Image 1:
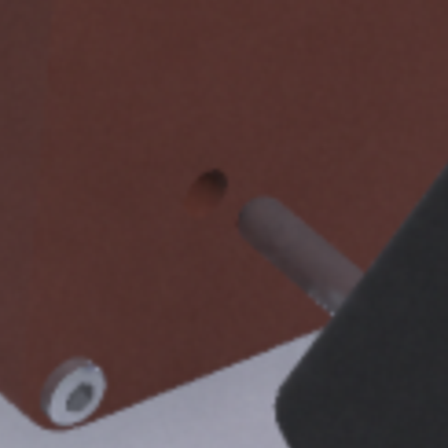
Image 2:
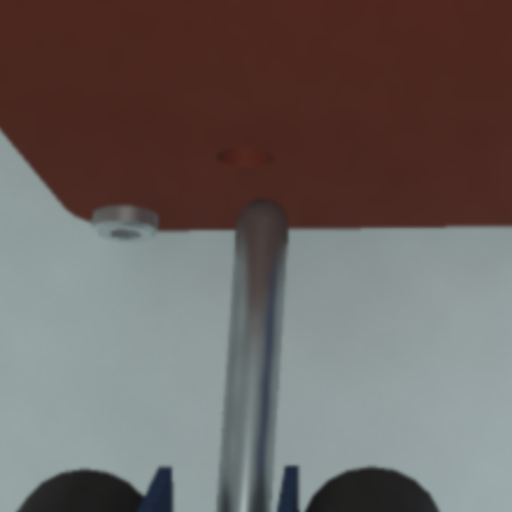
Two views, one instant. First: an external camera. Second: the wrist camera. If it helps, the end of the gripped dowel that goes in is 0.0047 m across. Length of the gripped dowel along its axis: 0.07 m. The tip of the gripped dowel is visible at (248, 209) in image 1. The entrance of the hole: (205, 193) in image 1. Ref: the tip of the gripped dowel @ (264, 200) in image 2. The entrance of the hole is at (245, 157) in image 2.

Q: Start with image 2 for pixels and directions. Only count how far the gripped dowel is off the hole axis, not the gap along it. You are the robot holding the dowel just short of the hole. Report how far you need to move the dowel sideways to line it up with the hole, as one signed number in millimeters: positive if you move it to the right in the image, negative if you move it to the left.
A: -1.8 mm
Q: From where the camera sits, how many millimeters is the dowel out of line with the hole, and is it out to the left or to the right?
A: 1.8 mm, to the right
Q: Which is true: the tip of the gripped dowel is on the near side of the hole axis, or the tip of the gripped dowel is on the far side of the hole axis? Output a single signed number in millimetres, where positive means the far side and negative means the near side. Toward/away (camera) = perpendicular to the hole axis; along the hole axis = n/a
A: -0.2
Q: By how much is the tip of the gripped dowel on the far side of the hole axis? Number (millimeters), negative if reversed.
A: -0.2
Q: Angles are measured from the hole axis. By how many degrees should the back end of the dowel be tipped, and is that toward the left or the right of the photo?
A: 3°, toward the right.
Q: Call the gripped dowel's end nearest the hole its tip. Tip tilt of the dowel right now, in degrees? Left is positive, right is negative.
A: -3°
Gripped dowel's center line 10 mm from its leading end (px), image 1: (315, 266)
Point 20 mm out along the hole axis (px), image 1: (348, 301)
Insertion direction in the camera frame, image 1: [-0.55, -0.57, 0.61]
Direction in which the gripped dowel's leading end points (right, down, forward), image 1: [-0.51, -0.60, 0.62]
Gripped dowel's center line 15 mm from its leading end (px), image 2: (253, 367)
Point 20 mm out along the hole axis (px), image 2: (239, 378)
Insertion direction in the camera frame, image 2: [0.01, -0.98, 0.22]
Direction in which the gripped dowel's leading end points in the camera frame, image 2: [0.05, -0.98, 0.20]
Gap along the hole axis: 4.0 mm
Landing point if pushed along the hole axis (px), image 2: (265, 157)
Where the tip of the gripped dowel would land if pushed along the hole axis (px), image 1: (220, 189)
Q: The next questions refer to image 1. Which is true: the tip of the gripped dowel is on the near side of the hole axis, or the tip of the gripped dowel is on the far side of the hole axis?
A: Far side
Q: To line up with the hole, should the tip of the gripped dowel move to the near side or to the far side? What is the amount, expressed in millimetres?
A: 1.3 mm to the near side
